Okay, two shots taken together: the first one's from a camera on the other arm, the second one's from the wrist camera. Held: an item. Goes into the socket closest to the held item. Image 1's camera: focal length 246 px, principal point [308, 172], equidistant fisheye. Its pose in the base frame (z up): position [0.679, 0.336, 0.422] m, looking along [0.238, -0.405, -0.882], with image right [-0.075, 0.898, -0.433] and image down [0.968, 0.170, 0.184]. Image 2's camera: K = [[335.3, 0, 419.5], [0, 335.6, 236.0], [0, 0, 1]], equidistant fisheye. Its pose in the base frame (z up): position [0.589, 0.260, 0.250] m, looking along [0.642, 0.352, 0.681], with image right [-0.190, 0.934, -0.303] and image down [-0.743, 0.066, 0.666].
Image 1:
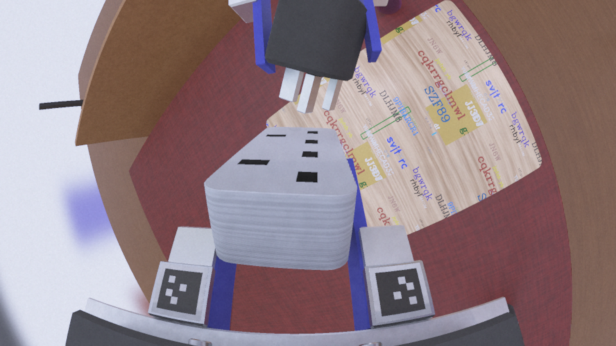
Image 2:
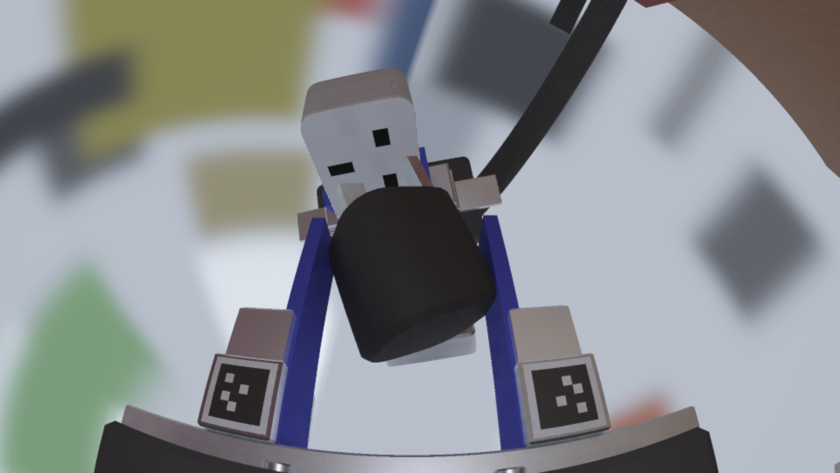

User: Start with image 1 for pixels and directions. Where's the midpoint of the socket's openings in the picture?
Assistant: [291, 135]
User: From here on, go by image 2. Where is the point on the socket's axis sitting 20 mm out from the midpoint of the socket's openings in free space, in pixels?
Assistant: [363, 206]
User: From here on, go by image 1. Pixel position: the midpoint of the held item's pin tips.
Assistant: [300, 104]
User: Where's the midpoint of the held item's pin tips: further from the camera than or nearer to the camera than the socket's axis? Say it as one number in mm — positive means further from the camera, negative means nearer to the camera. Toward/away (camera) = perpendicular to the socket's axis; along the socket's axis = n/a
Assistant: 3.3
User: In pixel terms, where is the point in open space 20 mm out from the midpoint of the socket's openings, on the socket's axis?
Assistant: [292, 93]
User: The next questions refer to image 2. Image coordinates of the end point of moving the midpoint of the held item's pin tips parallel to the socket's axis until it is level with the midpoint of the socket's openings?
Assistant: [368, 156]
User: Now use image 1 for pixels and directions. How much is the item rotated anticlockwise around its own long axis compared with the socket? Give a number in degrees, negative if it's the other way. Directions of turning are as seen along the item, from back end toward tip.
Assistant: -28
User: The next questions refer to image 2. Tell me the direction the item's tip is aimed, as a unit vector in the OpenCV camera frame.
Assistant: [-0.38, -0.81, 0.45]
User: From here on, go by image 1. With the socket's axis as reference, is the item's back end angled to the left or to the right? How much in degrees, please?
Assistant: right, 12°
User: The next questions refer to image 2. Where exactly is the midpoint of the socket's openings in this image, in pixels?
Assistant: [361, 165]
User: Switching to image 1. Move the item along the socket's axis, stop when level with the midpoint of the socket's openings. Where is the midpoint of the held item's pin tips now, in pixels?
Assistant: [299, 134]
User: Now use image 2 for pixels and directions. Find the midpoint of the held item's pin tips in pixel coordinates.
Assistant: [370, 185]
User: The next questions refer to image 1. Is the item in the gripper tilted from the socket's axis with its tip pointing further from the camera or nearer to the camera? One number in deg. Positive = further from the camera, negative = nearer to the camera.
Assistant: 7
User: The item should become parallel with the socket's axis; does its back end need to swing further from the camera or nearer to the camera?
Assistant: further
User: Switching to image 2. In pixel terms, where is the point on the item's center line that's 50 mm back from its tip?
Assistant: [430, 326]
